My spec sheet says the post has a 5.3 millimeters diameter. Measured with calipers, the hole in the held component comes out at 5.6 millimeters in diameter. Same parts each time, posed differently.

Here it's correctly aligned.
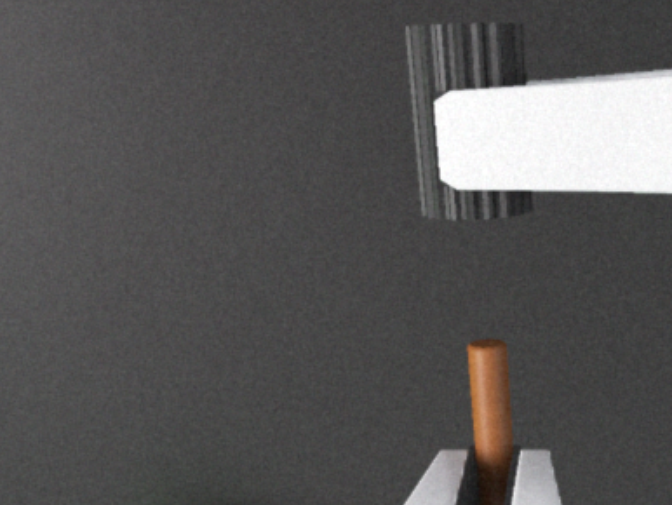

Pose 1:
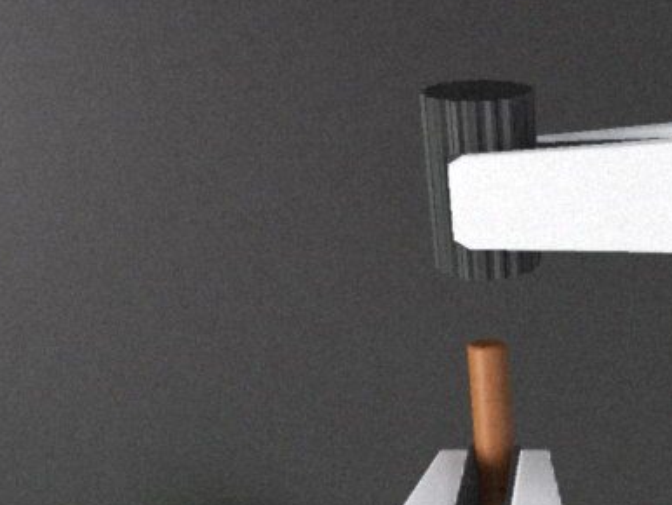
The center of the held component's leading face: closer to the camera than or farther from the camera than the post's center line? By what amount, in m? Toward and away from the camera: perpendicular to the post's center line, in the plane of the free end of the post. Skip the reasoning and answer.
farther, 0.004 m

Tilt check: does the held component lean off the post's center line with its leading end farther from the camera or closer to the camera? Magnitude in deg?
farther, 9°

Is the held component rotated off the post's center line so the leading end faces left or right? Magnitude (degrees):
0°

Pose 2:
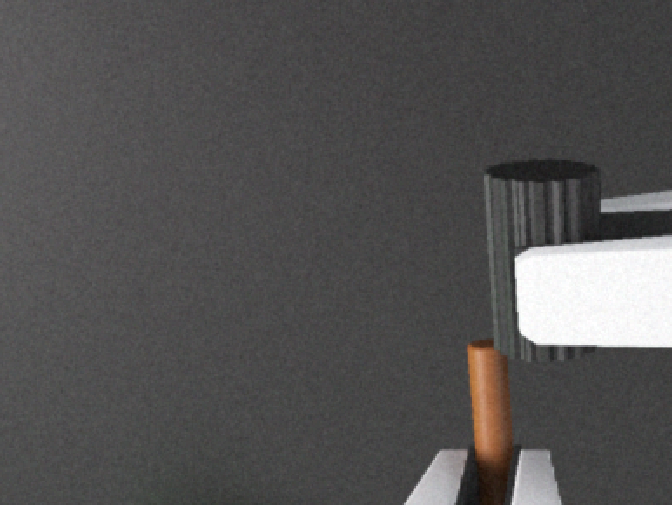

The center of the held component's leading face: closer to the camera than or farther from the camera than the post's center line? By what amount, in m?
closer, 0.005 m

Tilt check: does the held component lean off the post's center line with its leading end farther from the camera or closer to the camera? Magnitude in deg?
farther, 6°

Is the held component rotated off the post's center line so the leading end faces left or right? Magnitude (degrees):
0°

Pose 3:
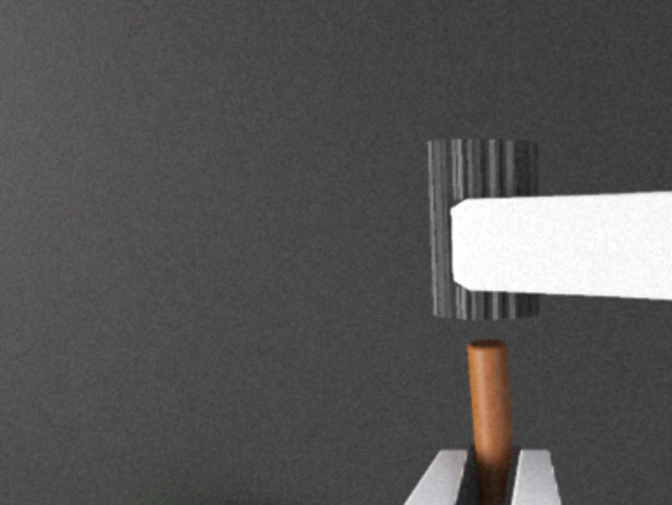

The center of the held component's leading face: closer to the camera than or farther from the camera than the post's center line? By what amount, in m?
farther, 0.001 m

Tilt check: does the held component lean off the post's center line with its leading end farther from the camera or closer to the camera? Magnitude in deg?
closer, 7°

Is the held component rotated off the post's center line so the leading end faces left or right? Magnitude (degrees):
left, 3°

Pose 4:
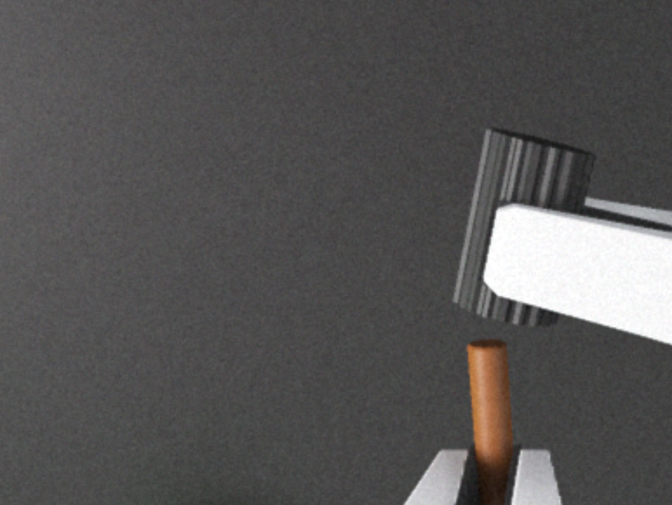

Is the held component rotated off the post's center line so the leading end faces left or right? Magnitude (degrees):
left, 15°

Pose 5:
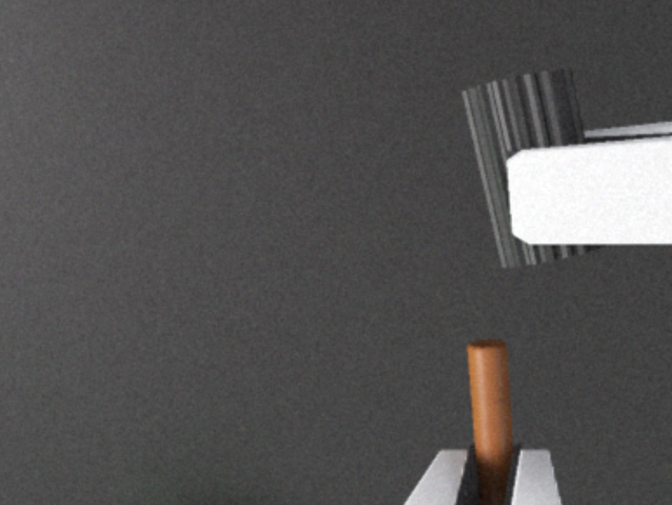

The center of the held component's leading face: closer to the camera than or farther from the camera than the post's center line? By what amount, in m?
farther, 0.001 m

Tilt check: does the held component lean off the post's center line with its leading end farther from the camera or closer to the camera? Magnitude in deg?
closer, 5°

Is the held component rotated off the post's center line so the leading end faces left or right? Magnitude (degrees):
right, 10°

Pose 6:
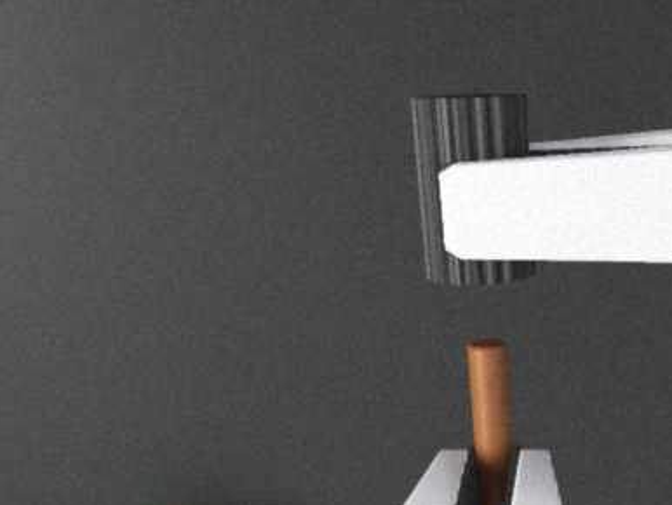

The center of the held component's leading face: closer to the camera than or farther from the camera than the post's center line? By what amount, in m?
0.000 m

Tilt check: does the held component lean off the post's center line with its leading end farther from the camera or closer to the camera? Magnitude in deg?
0°

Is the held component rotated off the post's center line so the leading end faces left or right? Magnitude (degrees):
0°

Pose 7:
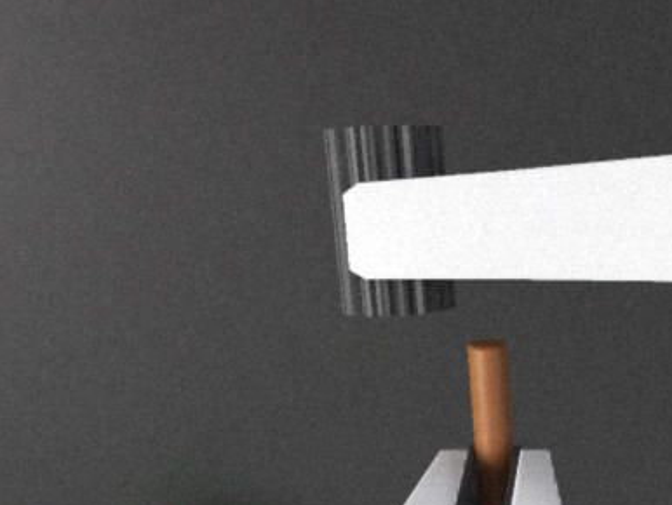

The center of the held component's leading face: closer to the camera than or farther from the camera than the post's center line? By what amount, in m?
closer, 0.003 m

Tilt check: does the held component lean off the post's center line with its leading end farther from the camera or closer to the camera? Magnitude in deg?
closer, 6°
